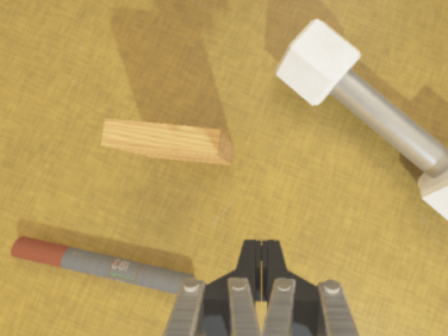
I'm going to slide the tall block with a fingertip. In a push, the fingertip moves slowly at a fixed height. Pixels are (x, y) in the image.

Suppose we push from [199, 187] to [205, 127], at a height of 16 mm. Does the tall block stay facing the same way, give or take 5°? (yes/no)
no
